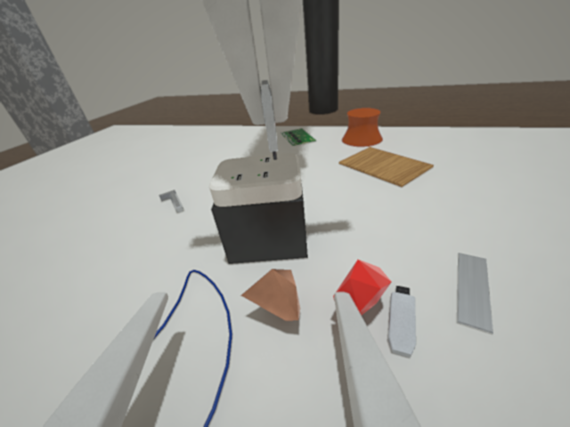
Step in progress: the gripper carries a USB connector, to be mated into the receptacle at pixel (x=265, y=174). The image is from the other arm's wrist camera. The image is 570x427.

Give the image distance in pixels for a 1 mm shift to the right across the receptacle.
1.6
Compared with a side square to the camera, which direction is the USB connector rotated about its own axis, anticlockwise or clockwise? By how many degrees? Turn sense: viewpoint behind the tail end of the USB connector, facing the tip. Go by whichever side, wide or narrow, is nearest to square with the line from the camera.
Can't tell exactly from this view: probably between 7° clockwise and 28° anticlockwise. A closer look or another angle would help.
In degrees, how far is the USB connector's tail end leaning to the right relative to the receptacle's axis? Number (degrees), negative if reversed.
0
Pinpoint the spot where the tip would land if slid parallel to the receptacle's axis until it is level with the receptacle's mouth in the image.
(277, 173)
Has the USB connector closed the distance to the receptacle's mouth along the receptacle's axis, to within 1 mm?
No
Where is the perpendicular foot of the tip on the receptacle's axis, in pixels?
(262, 158)
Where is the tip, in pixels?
(275, 157)
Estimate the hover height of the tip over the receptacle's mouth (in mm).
11
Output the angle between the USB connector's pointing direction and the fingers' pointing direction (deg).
5
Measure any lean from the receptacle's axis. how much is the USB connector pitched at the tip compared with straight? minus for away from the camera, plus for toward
-5°
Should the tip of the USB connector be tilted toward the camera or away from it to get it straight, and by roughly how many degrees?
Toward the camera, 5°
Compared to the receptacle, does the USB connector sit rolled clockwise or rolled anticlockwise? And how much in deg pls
Hard to tell from this view: probably between 3° clockwise and 31° anticlockwise. I'd look again from closer, or from another side.
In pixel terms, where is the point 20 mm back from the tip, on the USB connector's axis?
(270, 125)
